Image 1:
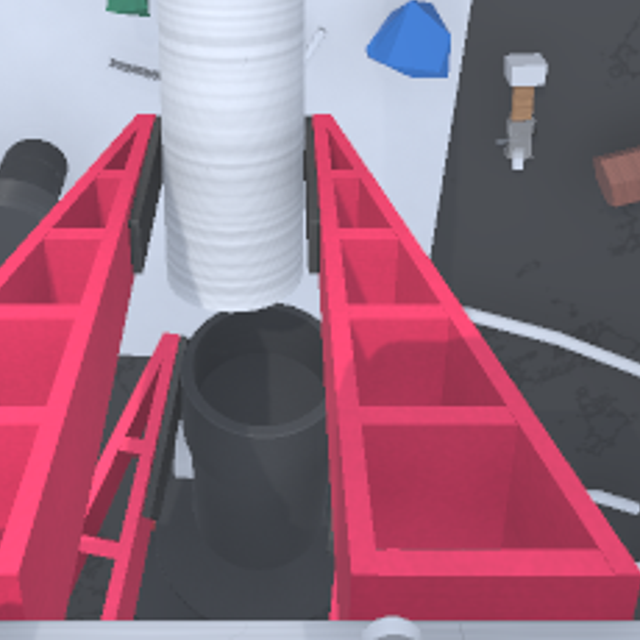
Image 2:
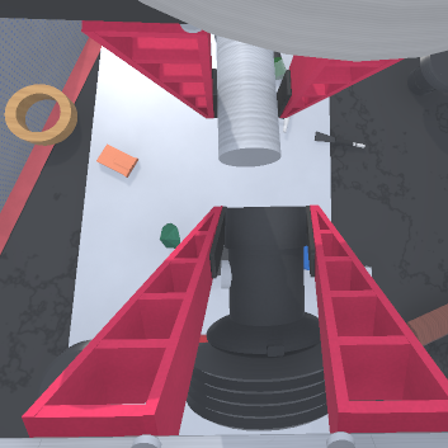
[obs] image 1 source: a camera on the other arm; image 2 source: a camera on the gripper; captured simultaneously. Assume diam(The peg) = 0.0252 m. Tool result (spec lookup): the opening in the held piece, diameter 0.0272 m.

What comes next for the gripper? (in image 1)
Tilt the held piece's tail end 10° toward the camera, pivoting on its leading end. Shift the held piece 5.2 mm left. Then slide it straight on.
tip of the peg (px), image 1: (235, 269)
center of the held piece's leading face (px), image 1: (263, 362)
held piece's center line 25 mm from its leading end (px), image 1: (261, 452)
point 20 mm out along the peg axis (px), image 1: (236, 363)
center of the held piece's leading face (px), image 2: (265, 207)
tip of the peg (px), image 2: (250, 158)
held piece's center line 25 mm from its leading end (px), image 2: (266, 273)
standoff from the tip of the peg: 20.1 mm
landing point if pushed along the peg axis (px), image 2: (262, 158)
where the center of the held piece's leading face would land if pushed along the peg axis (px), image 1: (263, 268)
